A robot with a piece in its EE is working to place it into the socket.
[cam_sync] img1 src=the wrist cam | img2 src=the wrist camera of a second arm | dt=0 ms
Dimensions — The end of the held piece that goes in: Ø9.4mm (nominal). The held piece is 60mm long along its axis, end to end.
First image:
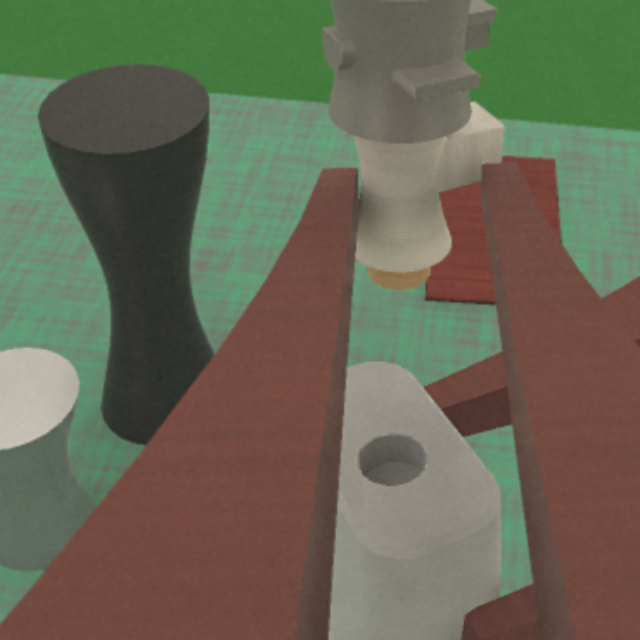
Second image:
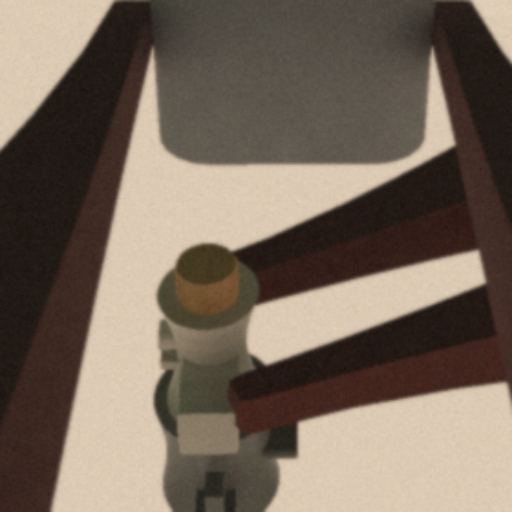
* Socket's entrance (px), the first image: (392, 458)
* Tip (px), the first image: (399, 272)
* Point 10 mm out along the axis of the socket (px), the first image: (389, 405)
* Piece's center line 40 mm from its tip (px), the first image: (400, 24)
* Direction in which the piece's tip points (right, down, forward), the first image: [-0.02, 0.89, 0.46]
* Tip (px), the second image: (206, 263)
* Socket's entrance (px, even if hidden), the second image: (310, 119)
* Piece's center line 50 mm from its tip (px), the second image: (222, 488)
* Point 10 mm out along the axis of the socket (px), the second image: (310, 171)
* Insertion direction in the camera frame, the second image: [0.00, -0.87, -0.50]
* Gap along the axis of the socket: 19.2 mm
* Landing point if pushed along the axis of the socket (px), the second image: (201, 162)
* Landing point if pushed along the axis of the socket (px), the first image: (403, 371)
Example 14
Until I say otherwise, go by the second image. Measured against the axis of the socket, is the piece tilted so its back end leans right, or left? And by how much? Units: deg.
Right, 1°
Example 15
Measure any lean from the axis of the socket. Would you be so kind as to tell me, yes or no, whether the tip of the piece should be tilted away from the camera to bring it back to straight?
No
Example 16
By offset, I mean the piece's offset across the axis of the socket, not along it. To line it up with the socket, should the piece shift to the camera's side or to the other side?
the other side
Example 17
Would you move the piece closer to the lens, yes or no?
No
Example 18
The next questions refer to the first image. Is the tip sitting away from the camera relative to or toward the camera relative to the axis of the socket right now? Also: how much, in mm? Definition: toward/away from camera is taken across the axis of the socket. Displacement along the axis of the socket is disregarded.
Away, 18.3 mm
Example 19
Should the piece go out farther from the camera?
No
